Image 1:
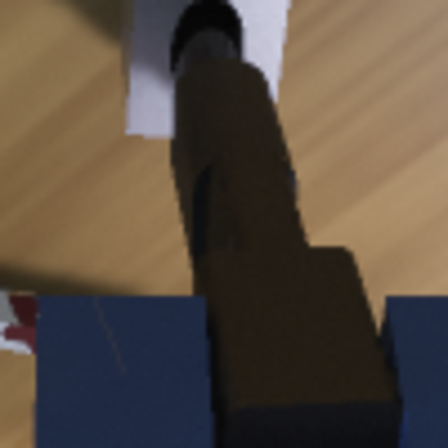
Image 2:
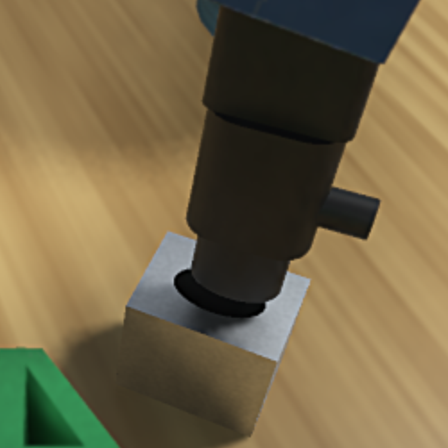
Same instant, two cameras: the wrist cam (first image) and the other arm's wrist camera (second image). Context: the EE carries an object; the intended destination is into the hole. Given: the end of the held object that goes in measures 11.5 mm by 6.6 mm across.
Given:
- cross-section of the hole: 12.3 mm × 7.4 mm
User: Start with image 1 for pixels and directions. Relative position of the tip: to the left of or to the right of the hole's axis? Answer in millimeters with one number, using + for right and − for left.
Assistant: -0.4
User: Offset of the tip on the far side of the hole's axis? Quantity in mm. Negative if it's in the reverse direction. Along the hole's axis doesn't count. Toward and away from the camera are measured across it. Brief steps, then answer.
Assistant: Image 1: tip at (207, 78), hole at (207, 50)
Image 2: tip at (234, 281), hole at (219, 292)
Let g be the gap along the axis, d the offset away from image 1's camera, and s the offset to the right in image 1
s ≈ -0.4 mm
In image 1 it looks 2.7 mm out along the axis: 0.48 g + 0.87 d = 2.7
In image 2 it looks 1.7 mm out along the axis: 0.67 g + 0.05 d + 0.74 s = 1.7
Solving: g = 2.9 mm, d = 1.5 mm
So: 1.5
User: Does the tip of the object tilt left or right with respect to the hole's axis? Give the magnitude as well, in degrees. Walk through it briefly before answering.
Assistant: Tip at (207, 78)
50 mm back along its center line: (286, 399)
If it were straight, that would be at (252, 402)
The difference has a component of 33.7 px right
At about 13.01 px/mm, that's 33.7 / 13.01 = 2.6 mm
Its rear end leans asin(2.6 / 50) = 3° that way, so its tip points left
So: 3 degrees left
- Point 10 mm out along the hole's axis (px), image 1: (214, 102)
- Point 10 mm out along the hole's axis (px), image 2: (232, 238)
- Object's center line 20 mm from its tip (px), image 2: (268, 155)
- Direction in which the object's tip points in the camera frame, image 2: [-0.02, 0.68, 0.74]
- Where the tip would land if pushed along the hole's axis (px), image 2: (230, 296)
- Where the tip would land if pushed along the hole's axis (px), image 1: (205, 64)
